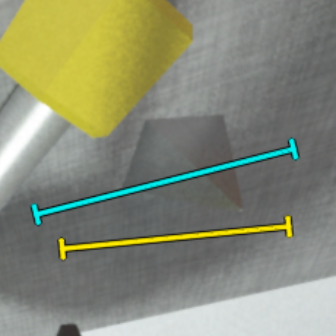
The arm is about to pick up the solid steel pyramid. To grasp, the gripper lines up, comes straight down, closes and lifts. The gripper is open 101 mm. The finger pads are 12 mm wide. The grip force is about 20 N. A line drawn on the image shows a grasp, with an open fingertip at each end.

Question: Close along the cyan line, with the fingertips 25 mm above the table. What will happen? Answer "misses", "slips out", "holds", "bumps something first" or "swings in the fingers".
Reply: holds
